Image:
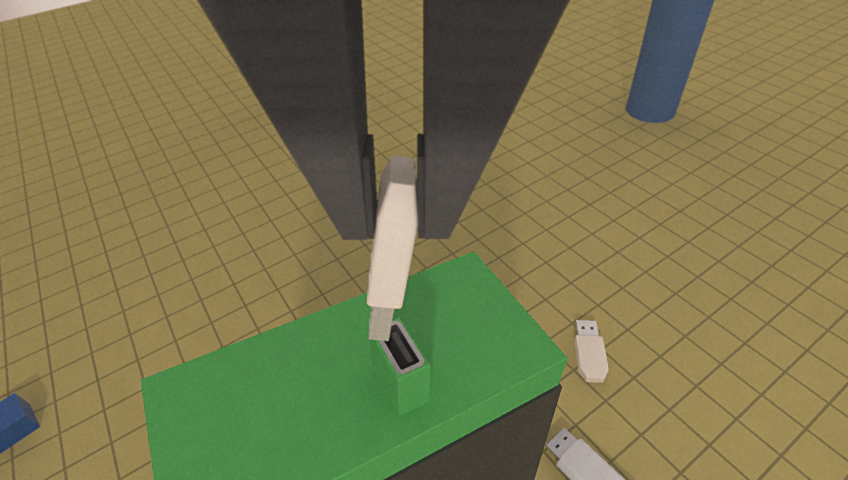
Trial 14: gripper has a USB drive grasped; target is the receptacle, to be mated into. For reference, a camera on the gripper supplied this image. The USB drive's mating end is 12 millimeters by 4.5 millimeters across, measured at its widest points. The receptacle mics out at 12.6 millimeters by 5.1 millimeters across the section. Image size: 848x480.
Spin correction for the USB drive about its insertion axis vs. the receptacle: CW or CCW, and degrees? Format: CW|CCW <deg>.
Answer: CCW 27.4
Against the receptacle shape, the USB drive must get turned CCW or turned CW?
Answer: CCW
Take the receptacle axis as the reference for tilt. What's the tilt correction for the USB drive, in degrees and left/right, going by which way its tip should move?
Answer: 8.6° right
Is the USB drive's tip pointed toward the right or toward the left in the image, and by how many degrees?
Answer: Toward the left, 8.6°
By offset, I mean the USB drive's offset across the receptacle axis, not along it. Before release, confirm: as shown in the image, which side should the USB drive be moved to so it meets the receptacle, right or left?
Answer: Right
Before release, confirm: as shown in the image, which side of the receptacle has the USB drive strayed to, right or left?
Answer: Left
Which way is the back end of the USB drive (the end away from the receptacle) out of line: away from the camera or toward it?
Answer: Away from the camera
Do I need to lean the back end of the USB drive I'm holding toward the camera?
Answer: Yes.
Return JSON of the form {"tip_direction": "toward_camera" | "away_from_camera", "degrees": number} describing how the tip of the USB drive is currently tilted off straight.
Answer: {"tip_direction": "toward_camera", "degrees": 3.5}
